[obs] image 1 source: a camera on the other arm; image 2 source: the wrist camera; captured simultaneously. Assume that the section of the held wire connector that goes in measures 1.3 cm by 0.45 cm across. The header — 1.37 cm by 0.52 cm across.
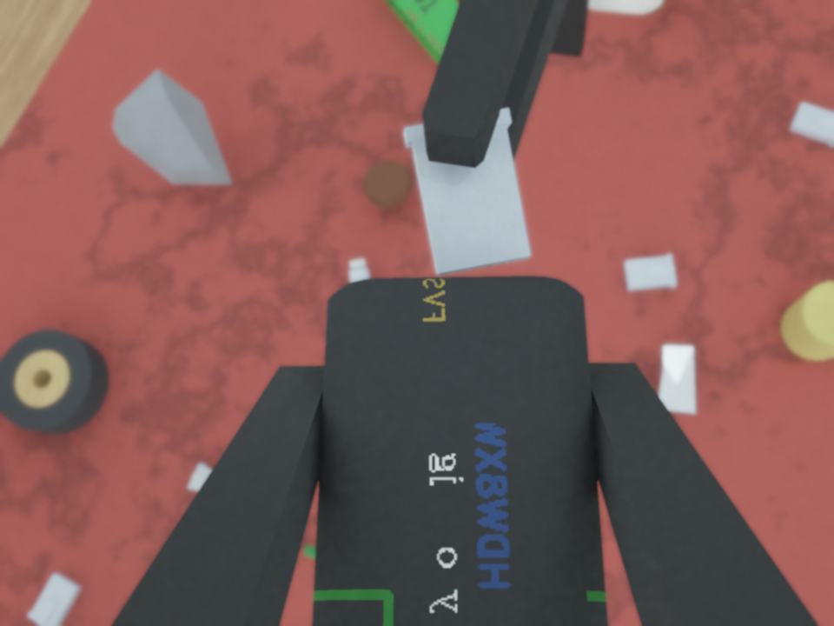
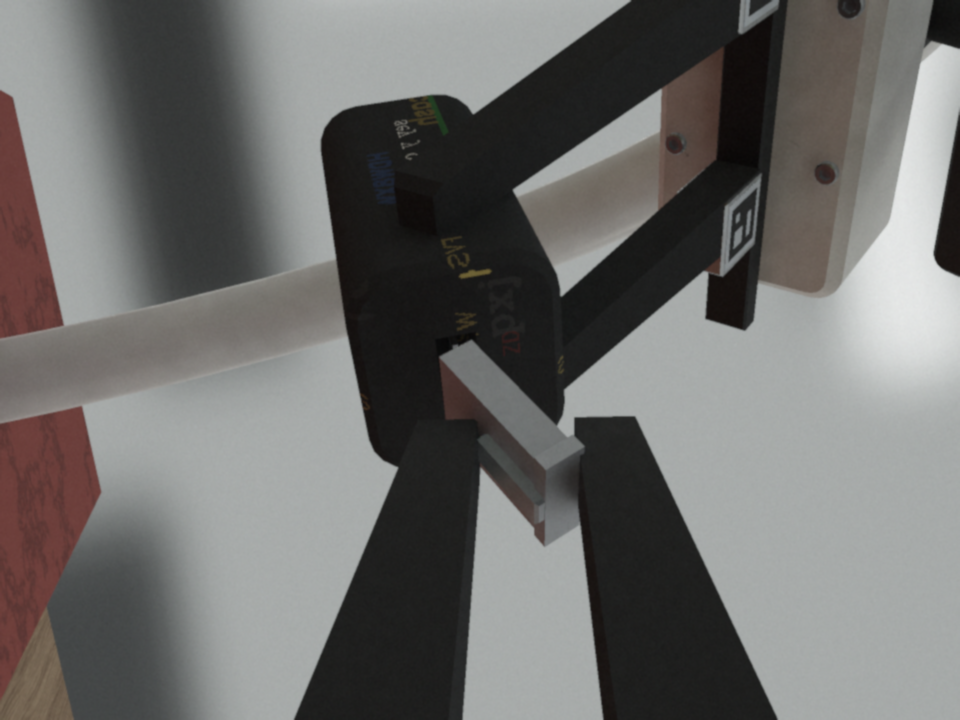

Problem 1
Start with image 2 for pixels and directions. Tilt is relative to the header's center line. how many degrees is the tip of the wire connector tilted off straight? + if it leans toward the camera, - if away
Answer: +14°

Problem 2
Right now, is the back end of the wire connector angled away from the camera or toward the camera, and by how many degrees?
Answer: Away from the camera, 14 degrees

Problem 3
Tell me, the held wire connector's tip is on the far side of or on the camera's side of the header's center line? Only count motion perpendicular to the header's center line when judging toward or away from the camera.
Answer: camera's side

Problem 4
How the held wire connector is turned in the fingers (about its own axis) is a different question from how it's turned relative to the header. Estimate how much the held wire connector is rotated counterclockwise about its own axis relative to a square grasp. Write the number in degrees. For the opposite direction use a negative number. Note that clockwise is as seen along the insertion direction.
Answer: -1

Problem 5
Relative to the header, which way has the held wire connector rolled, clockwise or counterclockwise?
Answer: counterclockwise

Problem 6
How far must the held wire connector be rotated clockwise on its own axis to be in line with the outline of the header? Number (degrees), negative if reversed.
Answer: 2

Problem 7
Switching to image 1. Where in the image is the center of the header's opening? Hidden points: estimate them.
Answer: [448, 313]

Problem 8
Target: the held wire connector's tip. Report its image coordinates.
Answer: [483, 267]

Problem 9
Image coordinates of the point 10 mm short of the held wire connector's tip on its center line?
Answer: [469, 196]

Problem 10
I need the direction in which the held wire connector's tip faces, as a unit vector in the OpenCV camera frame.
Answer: [0.19, 0.98, 0.03]

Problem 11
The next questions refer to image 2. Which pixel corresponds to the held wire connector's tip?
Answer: [457, 384]

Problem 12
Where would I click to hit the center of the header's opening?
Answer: [460, 378]

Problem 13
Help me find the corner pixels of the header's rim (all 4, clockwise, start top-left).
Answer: [434, 339], [475, 331], [484, 415], [446, 423]

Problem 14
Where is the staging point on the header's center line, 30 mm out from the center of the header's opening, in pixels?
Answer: [511, 546]

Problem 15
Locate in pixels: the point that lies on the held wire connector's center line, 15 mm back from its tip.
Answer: [532, 465]

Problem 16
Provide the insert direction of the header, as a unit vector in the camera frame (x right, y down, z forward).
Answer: [-0.19, -0.57, 0.80]

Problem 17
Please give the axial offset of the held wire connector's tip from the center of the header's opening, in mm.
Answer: 7.4

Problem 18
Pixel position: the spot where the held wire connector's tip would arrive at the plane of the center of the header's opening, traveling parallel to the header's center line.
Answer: [447, 350]

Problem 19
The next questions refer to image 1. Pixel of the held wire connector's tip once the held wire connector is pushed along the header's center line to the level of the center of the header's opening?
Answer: [484, 316]
